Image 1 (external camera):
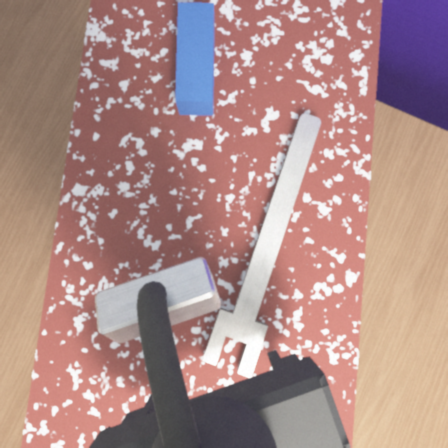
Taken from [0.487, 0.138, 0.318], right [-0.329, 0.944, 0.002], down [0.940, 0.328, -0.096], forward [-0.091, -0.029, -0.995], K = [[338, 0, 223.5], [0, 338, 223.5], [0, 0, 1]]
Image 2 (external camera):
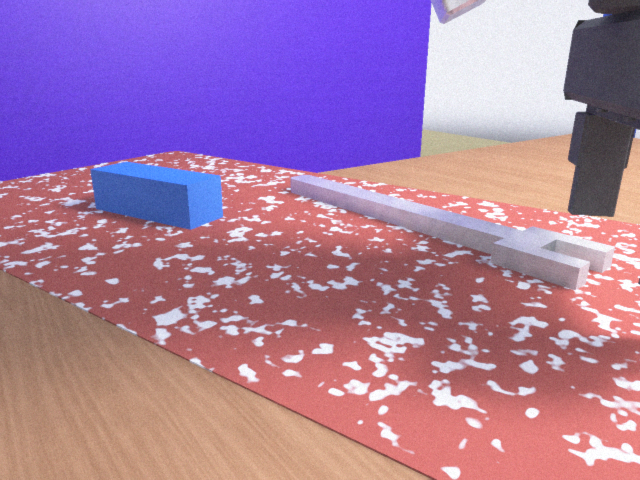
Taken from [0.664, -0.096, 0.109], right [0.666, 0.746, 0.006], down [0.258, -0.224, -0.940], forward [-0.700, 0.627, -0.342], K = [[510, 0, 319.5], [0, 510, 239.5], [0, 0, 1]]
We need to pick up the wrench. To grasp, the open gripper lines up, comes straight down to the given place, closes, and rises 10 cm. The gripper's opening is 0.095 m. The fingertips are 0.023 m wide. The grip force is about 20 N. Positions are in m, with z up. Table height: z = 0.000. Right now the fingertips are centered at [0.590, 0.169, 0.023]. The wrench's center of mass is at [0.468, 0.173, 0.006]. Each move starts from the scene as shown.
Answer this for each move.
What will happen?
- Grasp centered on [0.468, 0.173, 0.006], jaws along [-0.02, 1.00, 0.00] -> It's held firmly, and lifts cleanly.
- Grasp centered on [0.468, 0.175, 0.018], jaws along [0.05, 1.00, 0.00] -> The fingers miss it, and close on air.
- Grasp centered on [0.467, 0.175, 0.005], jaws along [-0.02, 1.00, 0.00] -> It's held firmly, and lifts cleanly.
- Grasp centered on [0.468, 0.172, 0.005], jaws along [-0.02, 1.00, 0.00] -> It's held firmly, and lifts cleanly.
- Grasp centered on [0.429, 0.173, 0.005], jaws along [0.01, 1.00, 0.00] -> It's held firmly, and lifts cleanly.
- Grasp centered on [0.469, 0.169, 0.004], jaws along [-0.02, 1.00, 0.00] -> It's held firmly, and lifts cleanly.
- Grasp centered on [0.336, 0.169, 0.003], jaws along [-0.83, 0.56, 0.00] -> It slips out as the fingers close.
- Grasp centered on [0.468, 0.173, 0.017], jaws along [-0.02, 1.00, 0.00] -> The fingers miss it, and close on air.
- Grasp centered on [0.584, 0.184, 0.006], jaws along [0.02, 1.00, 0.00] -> It swings in the fingers, since they grip too far from its center of mass.
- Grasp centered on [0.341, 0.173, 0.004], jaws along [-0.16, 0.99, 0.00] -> It swings in the fingers, since they grip too far from its center of mass.
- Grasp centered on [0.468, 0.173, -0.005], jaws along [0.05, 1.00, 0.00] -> A finger hits the table on the way in.
